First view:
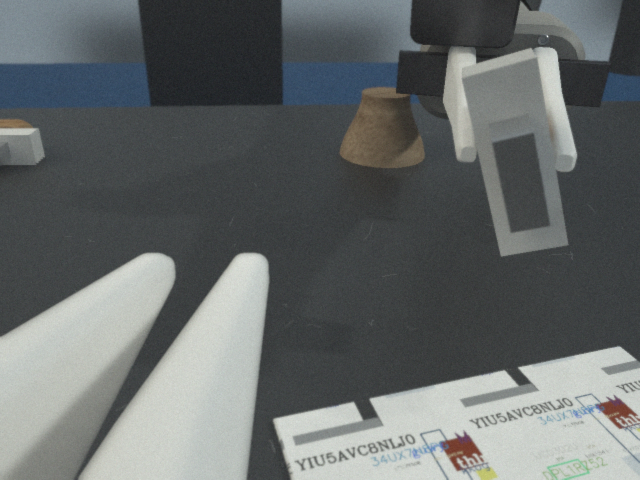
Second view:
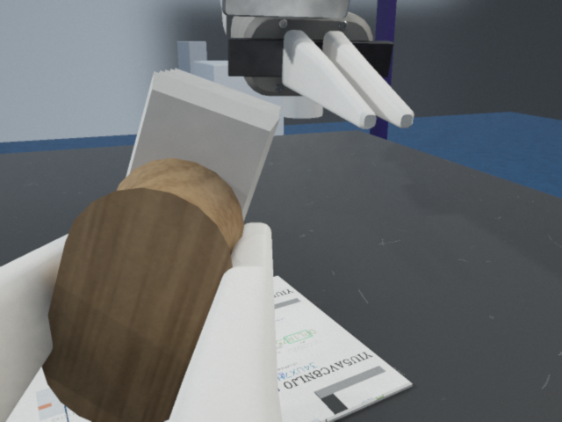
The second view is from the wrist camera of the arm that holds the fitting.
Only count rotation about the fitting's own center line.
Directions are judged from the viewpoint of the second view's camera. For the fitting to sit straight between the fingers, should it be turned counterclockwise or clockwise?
counterclockwise
